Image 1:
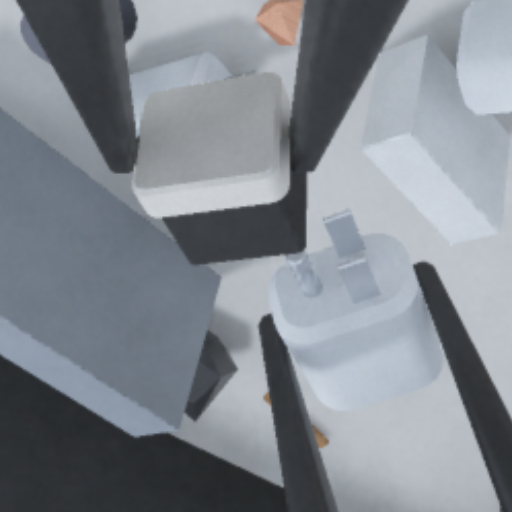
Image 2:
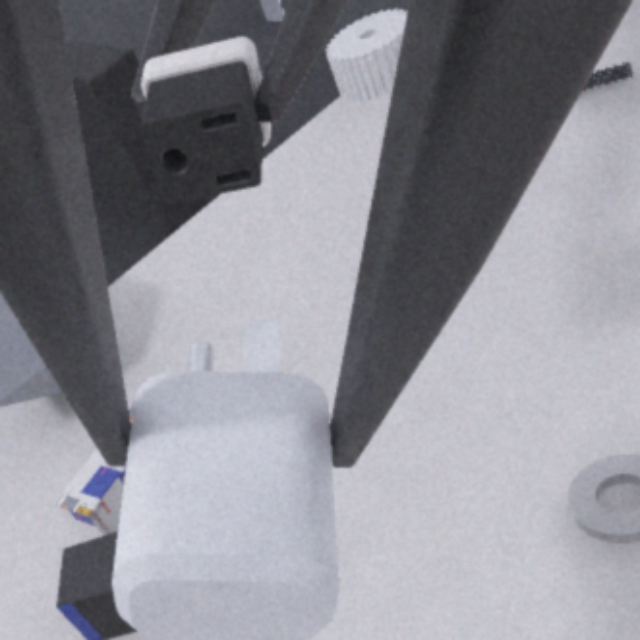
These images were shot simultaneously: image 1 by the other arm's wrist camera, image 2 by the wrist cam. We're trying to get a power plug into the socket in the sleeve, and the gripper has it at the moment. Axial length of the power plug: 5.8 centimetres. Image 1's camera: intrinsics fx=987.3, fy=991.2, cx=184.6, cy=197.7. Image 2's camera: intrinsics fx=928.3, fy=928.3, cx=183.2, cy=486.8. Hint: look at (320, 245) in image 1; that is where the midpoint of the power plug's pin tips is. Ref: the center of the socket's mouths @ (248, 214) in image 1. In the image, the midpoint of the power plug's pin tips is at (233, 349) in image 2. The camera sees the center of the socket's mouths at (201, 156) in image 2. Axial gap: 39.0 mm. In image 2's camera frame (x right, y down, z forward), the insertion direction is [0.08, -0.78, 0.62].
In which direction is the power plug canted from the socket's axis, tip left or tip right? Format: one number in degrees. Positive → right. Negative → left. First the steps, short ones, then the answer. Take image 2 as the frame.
Tip at (233, 349)
50 mm back along its center line: (225, 570)
If it were straight, that would be at (219, 571)
The difference has a component of 6.7 px right
At about 6.46 px/mm, that's 6.7 / 6.46 = 1.0 mm
Its back end leans asin(1.0 / 50) = 1° that way, so its tip points left
=> -1
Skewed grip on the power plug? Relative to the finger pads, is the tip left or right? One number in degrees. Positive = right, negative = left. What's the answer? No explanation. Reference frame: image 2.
1
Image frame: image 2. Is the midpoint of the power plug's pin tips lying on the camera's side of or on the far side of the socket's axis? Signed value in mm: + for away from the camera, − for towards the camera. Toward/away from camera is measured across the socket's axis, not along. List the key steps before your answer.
Image 2: tip at (233, 349), socket at (201, 156)
Image 1: tip at (320, 245), socket at (248, 214)
Let g be the gap along the axis, d the offset away from image 2's camera, and s the offset to the right in image 2
s ≈ 9.3 mm
In image 2 it looks 33.4 mm out along the axis: 0.53 g + 0.85 d - 0.04 s = 33.4
In image 1 it looks 13.0 mm out along the axis: 0.62 g - 0.78 d + 0.08 s = 13.0
Solving: g = 39.1 mm, d = 15.4 mm
=> 15.4
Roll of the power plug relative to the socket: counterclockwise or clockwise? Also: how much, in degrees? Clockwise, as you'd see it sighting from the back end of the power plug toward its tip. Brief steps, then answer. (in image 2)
Across its tip, its midline runs from (189, 348) to (276, 349)
Matched to the socket, that would run from (191, 356) to (275, 342)
So it's rolled about 14° clockwise
=> clockwise, 14 deg
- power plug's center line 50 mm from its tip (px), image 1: (370, 350)
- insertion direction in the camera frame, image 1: [-0.33, -0.57, -0.75]
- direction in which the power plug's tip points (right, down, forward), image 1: [-0.35, -0.56, -0.75]
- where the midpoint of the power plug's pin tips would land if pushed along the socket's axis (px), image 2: (241, 224)
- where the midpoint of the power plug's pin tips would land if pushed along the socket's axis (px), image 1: (273, 133)
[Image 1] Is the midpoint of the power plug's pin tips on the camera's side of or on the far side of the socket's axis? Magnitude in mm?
far side, 14.9 mm
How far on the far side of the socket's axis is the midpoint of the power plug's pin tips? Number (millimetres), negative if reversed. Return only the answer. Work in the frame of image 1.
14.9
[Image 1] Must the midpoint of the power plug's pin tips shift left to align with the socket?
yes
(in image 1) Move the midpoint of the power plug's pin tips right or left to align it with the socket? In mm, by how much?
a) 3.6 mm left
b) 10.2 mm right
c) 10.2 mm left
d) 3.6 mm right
c
